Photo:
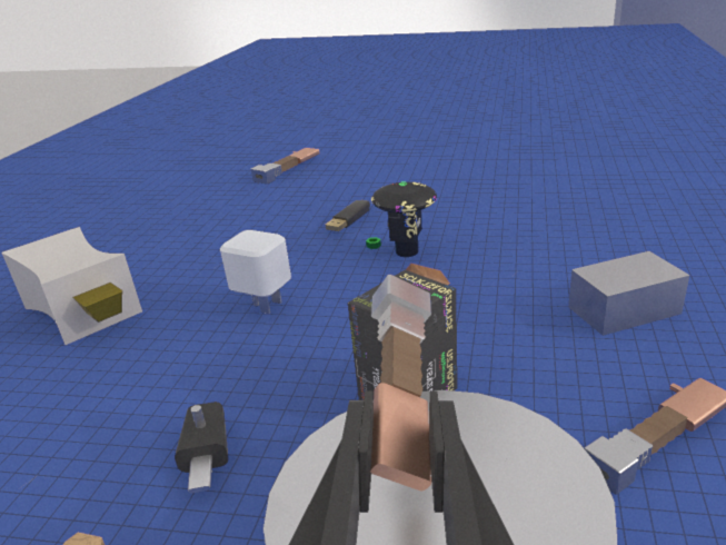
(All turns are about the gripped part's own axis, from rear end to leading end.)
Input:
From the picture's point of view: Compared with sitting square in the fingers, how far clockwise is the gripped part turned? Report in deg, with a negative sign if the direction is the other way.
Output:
31

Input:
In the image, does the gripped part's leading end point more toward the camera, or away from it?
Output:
Away

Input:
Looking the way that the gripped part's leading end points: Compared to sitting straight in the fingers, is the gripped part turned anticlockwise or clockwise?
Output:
Clockwise
